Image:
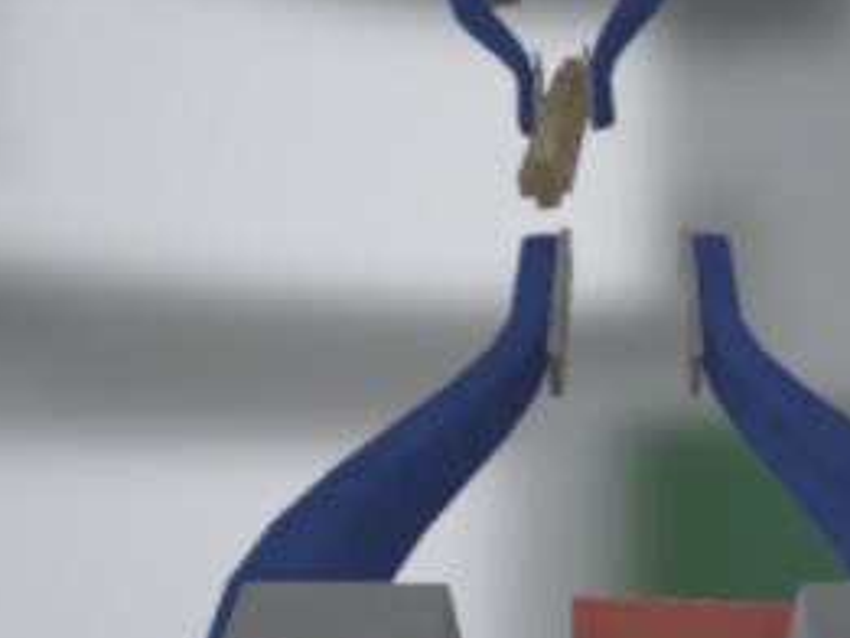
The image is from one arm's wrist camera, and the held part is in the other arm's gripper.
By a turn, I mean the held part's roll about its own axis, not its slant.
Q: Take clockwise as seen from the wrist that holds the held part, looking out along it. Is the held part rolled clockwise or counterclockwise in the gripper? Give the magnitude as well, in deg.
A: 0 degrees
